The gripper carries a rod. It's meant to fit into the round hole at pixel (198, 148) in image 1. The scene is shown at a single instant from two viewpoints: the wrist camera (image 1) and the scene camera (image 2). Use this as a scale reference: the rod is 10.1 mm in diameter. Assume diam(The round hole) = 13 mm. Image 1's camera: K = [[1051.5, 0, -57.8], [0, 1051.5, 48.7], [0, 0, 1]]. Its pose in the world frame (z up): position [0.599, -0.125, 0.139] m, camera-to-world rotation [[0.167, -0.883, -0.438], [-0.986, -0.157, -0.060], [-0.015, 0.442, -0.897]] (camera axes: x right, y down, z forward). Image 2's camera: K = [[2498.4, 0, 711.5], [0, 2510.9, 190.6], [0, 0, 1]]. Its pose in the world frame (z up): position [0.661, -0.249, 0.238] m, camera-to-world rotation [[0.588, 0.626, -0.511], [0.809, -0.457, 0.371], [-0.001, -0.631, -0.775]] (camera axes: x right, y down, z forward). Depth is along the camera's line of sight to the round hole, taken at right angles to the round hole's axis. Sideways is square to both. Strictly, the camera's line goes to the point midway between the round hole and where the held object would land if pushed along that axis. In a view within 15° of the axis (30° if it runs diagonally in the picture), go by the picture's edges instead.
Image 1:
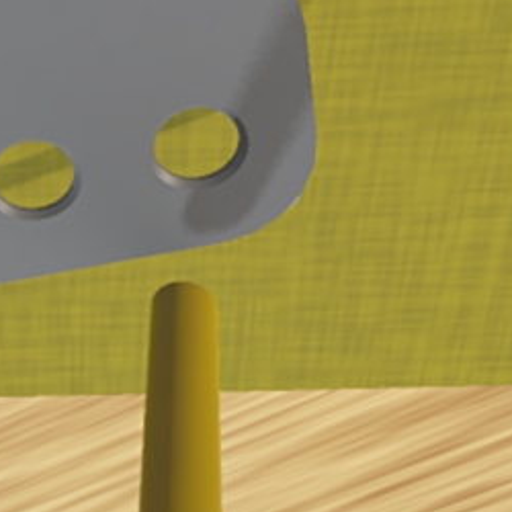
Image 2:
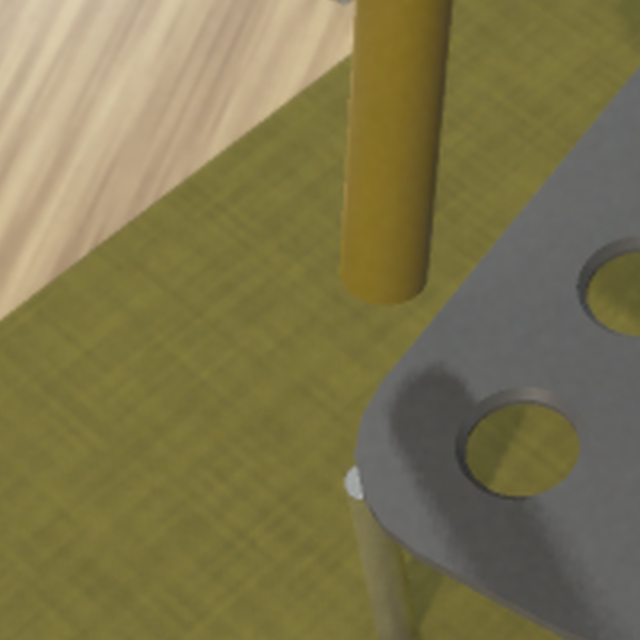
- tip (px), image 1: (183, 307)
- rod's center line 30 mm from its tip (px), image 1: (181, 456)
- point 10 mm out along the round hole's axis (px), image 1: (212, 184)
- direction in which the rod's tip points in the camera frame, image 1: [0.21, -0.43, 0.88]
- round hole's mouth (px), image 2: (522, 442)
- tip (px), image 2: (384, 273)
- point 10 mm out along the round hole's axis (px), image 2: (516, 392)
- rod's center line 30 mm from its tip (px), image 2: (398, 74)
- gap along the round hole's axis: 8 mm
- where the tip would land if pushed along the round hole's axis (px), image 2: (391, 316)
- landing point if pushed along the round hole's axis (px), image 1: (174, 274)
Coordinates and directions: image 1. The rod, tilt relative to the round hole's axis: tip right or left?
right
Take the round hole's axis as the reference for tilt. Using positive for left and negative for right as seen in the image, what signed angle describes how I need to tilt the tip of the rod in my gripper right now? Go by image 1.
11°
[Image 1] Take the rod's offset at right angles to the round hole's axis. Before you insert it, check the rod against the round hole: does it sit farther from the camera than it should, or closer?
Farther
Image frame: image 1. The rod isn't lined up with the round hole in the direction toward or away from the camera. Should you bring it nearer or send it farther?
Nearer
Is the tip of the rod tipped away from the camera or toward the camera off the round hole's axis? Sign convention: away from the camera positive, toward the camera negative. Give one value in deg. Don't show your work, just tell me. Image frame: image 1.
+4
